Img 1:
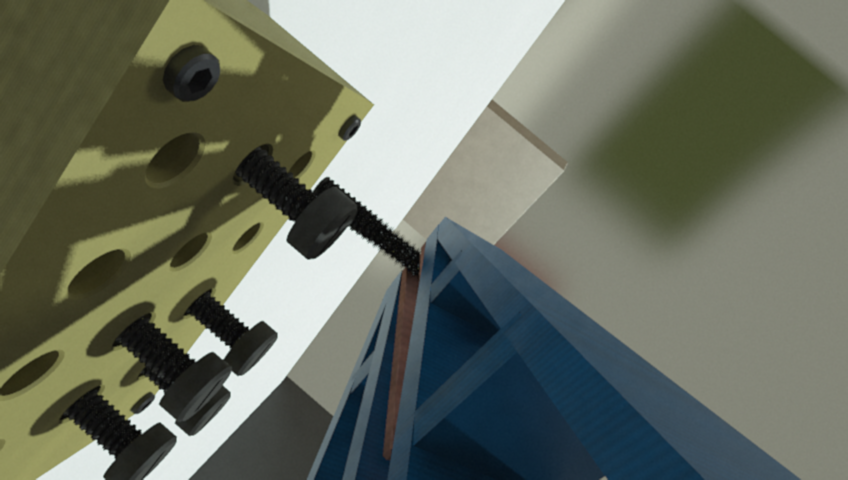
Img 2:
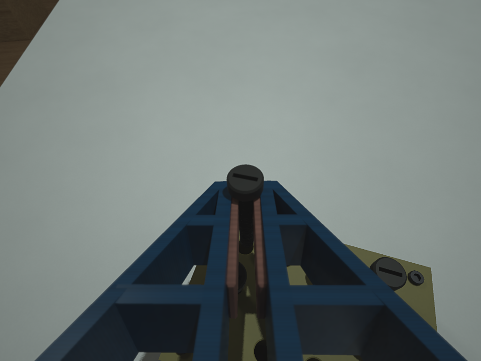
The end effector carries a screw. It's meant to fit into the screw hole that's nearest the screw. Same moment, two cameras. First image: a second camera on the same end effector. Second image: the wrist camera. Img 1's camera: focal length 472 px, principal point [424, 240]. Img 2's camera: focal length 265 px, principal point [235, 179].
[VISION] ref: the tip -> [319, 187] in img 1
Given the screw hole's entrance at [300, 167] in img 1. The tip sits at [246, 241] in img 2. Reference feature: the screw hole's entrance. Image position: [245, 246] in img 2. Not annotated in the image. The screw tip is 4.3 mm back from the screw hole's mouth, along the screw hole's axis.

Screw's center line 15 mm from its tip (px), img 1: [392, 244]
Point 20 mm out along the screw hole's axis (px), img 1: [395, 247]
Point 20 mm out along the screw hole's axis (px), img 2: [245, 222]
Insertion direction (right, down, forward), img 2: [0.02, 0.58, 0.82]
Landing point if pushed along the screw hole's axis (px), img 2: [246, 246]
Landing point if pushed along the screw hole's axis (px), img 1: [298, 170]

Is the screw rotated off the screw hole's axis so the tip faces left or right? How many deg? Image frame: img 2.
1° right

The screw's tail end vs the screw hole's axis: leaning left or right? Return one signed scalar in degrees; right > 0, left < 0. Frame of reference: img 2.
-1

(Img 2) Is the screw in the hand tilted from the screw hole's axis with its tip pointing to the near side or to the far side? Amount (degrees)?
3° to the near side

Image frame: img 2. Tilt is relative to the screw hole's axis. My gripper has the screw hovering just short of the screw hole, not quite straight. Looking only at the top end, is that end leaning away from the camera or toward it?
Away from the camera.
